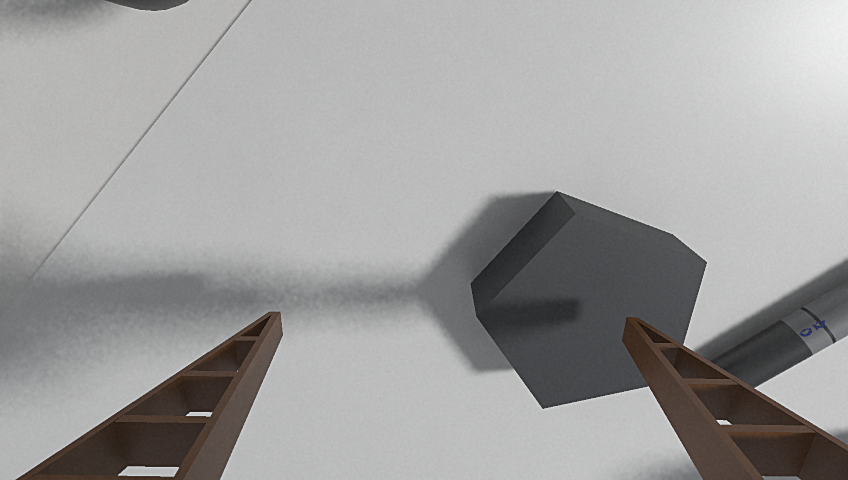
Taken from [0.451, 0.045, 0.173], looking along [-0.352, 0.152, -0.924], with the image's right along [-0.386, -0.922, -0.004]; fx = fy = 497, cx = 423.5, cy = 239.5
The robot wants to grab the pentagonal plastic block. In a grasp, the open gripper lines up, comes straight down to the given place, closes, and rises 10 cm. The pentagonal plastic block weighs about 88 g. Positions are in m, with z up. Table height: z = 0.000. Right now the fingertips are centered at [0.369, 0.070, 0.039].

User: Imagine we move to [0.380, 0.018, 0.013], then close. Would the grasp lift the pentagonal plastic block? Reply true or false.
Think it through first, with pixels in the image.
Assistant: Open fingertips: [420, 206] and [737, 211]
Their height above the table: 0.013 m
Way in: clear.
The fingers overlap it by 0.012 m from their tips.
They meet a corner or a slope.
That's too steep for friction to hold.
Answer: false
